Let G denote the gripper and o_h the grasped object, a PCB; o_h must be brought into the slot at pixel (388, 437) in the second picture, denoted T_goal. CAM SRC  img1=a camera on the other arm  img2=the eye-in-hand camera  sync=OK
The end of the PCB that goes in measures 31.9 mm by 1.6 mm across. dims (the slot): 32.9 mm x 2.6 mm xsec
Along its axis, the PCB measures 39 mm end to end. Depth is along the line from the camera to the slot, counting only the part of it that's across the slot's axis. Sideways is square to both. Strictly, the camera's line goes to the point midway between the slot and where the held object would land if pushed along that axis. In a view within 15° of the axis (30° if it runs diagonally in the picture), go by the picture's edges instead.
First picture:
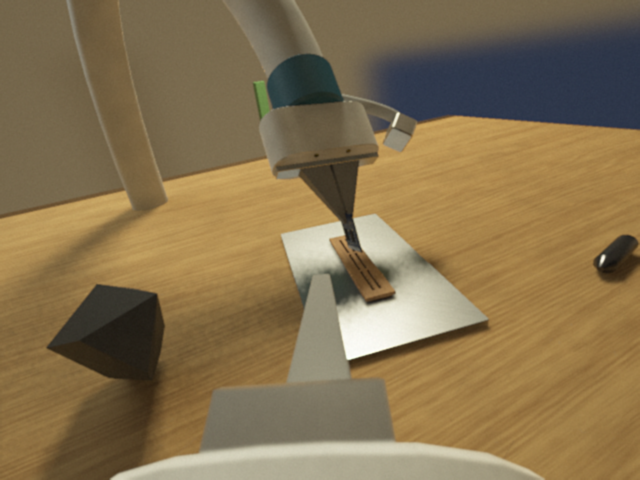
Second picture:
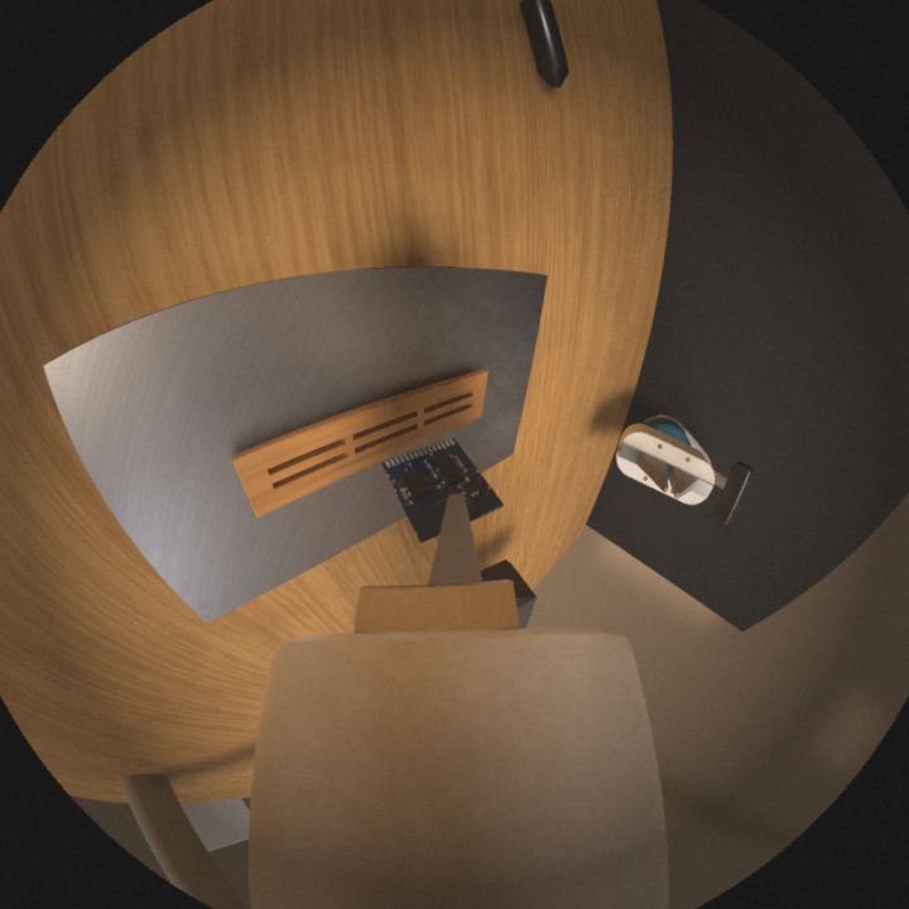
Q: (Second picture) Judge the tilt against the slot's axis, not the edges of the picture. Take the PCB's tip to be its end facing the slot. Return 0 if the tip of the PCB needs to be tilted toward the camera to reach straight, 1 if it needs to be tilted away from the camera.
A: 0

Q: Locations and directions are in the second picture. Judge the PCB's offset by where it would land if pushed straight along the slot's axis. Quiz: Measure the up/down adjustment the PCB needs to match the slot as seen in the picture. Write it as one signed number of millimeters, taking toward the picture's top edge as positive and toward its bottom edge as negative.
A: -3.5 mm

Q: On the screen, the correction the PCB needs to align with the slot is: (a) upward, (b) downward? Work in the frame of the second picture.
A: (b) downward

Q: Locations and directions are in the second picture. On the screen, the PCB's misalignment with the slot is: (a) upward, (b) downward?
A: (a) upward

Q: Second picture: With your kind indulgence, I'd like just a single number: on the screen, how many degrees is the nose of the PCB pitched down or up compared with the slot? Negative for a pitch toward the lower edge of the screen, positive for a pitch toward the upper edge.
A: +16°

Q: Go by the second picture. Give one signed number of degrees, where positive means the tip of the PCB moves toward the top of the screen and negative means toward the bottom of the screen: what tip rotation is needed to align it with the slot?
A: -16

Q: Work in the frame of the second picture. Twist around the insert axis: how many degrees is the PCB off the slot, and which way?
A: 9°, counterclockwise

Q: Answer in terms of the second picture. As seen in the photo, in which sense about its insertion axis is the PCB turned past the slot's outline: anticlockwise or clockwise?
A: anticlockwise

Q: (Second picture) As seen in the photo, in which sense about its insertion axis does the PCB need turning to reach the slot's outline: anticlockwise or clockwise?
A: clockwise

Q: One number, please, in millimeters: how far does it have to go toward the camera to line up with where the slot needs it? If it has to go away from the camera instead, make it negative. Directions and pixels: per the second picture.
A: +2.3 mm

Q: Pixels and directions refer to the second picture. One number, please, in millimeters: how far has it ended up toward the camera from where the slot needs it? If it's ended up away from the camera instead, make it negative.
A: -2.3 mm
